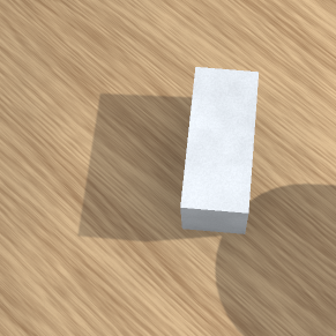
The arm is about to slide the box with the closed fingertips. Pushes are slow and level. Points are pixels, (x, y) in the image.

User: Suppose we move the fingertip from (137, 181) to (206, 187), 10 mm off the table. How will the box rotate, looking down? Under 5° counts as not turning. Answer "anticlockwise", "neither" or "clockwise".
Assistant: anticlockwise
